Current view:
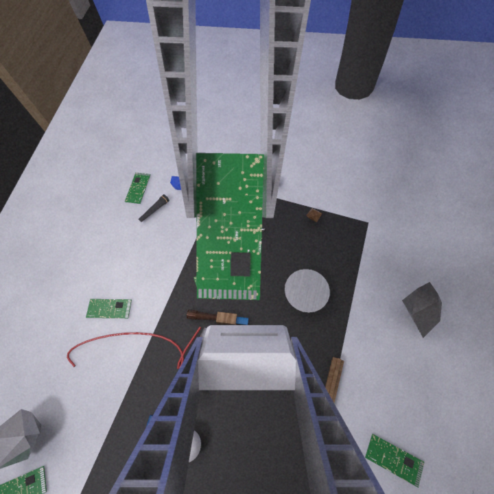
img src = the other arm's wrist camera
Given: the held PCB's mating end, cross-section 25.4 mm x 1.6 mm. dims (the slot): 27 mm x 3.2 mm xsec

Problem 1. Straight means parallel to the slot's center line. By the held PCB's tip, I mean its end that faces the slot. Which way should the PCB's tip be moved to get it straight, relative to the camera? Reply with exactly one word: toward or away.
away
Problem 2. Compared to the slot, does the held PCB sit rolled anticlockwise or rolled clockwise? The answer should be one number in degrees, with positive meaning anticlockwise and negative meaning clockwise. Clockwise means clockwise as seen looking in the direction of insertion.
-1
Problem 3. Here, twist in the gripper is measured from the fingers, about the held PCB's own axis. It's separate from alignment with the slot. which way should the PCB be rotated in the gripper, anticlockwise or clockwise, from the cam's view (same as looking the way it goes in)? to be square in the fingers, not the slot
anticlockwise
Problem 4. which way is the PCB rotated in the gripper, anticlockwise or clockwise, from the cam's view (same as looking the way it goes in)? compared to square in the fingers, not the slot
clockwise
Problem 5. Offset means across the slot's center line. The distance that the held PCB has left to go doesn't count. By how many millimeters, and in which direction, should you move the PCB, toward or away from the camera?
15.7 mm away from the camera
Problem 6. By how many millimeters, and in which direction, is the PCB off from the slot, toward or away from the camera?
15.7 mm toward the camera
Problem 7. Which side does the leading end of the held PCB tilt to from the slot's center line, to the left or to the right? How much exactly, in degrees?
left, 1°
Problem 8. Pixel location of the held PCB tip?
(228, 298)
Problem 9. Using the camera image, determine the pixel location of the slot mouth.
(249, 334)
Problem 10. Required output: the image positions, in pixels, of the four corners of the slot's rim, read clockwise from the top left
(220, 332), (277, 332), (278, 335), (220, 335)
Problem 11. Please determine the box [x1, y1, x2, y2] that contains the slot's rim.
[220, 332, 278, 335]
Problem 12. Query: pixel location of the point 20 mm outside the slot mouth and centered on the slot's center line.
(249, 293)
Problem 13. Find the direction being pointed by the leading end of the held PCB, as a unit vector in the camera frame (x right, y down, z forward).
[-0.02, 0.99, 0.17]
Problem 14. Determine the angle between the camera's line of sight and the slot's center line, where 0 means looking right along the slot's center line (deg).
63°
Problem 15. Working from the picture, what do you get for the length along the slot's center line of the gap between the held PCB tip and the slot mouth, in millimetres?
23.8 mm
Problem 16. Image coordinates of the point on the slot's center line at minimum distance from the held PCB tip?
(249, 286)
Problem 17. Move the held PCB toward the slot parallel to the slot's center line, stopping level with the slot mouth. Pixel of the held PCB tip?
(229, 352)
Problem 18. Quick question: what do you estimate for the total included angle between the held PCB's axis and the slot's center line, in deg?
2°
